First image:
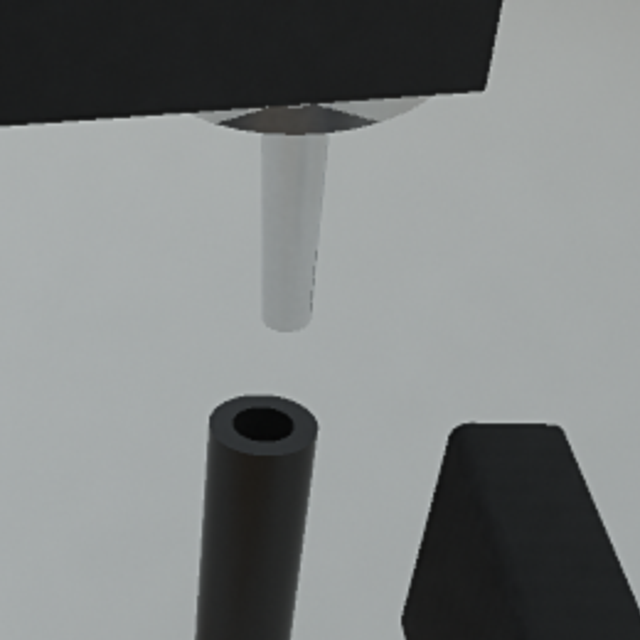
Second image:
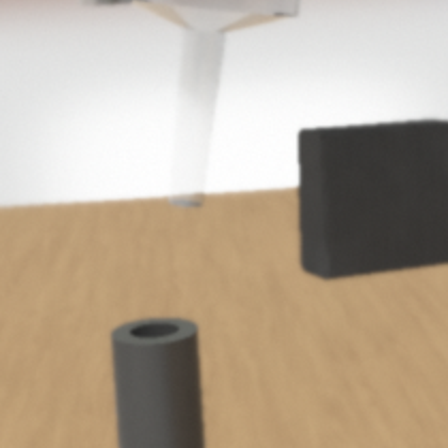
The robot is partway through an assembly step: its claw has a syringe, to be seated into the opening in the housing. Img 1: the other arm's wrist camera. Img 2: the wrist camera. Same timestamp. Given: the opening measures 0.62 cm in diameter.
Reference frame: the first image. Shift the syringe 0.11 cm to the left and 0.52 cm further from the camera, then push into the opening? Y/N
No. Swing the syringe's rear end 3° to the right and 9° further from the camera, pivoting on its leading end. Then make that move, and slide it straight in.
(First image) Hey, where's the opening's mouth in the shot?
(263, 424)
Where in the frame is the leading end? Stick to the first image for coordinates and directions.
(286, 316)
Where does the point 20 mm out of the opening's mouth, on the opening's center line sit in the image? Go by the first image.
(281, 238)
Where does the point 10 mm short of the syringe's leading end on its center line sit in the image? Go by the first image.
(291, 220)
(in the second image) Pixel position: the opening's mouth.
(154, 330)
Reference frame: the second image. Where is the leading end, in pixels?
(185, 203)
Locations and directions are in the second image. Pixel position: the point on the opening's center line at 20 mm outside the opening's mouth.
(144, 170)
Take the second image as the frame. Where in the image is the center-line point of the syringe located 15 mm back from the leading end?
(198, 85)
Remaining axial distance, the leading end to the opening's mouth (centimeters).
1.51 cm
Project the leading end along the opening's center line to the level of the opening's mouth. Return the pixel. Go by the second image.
(193, 322)
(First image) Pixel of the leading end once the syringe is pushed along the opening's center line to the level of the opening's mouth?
(272, 455)
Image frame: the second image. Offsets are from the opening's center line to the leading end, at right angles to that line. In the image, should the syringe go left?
Yes
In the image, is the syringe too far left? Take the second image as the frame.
No
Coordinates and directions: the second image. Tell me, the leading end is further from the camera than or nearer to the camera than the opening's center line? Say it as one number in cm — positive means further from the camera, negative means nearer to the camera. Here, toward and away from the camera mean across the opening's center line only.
0.22
